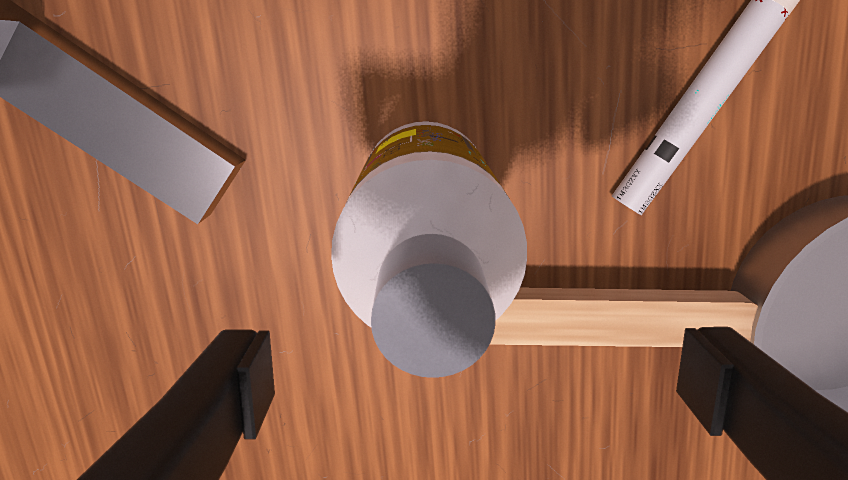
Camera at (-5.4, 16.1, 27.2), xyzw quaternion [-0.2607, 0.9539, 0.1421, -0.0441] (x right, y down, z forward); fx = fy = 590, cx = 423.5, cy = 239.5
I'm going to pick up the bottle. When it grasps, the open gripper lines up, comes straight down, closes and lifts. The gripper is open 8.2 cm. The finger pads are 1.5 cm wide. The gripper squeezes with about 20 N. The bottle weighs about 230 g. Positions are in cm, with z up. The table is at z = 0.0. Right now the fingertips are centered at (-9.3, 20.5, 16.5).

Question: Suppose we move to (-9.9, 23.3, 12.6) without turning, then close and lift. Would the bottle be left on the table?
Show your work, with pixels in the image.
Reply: Open fingertips: (278, 377) and (572, 375)
Their height above the table: 12.6 cm
Way in: clear.
Between the pads: nothing. They close 0.7 cm to the side of it.
Answer: Yes.
